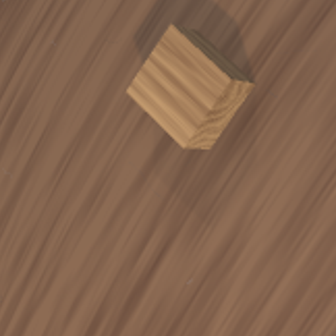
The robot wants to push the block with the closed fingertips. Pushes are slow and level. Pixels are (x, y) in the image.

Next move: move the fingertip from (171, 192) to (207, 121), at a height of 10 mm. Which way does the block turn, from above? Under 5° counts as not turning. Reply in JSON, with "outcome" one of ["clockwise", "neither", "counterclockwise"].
{"outcome": "counterclockwise"}
